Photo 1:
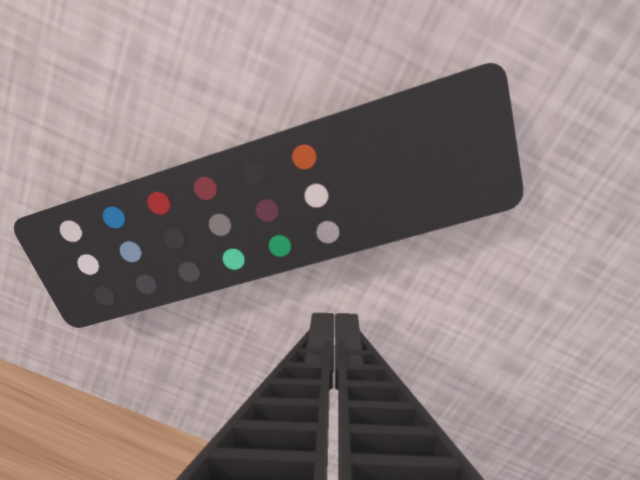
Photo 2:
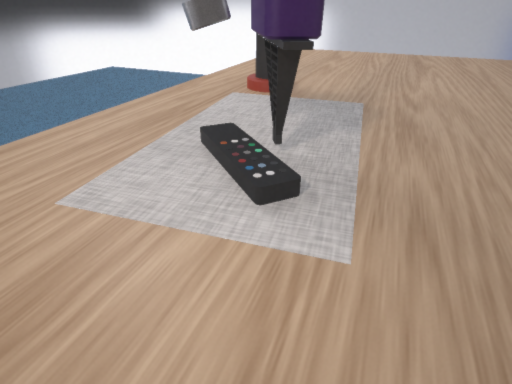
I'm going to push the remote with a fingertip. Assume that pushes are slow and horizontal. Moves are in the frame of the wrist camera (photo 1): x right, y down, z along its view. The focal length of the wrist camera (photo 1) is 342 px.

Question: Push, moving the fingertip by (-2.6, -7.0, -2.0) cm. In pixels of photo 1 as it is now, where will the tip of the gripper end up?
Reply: (250, 100)

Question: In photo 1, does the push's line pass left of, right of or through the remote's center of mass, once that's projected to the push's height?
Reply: Right of it

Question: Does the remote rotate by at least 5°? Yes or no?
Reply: Yes
